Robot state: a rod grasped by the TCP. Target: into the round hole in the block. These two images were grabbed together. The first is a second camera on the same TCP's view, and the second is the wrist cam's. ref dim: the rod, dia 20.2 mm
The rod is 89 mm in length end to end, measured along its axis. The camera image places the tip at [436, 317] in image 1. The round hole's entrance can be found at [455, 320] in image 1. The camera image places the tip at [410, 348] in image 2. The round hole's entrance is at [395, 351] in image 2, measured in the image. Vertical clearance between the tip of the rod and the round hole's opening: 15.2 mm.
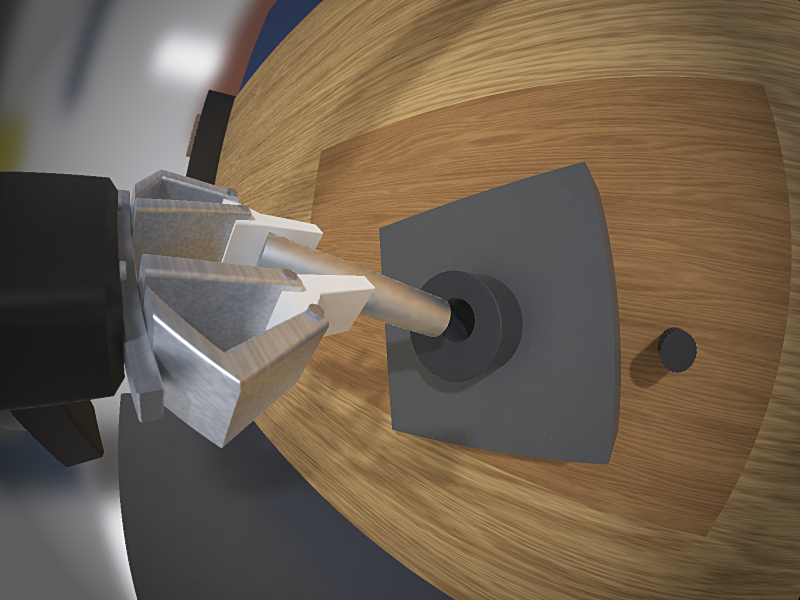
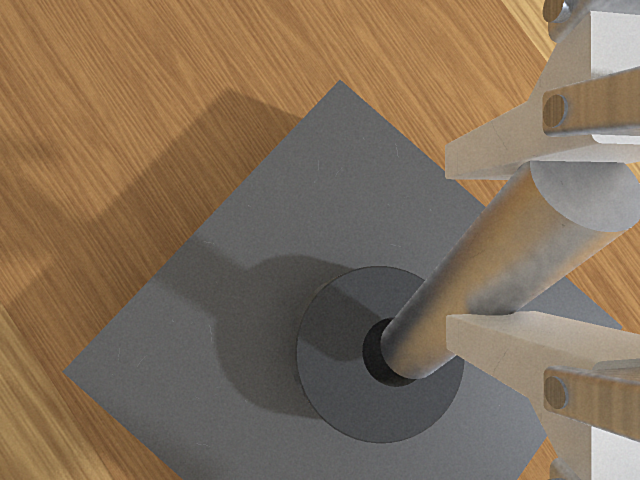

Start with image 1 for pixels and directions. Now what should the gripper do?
Tilt the rod's tail end 17° down in the image and 13° toward the camera, pivoting on its tip. Shift the rod 1.9 mm down in the image. Then push it straight in.
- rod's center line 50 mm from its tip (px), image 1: [348, 287]
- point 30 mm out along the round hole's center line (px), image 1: [420, 322]
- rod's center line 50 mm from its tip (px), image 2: [480, 281]
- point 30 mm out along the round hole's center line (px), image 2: [425, 358]
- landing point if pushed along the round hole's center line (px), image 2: [396, 345]
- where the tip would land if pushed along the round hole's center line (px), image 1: [453, 316]

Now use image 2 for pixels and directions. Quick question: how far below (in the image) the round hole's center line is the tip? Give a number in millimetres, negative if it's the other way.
-2.2

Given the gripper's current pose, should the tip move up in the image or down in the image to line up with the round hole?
down
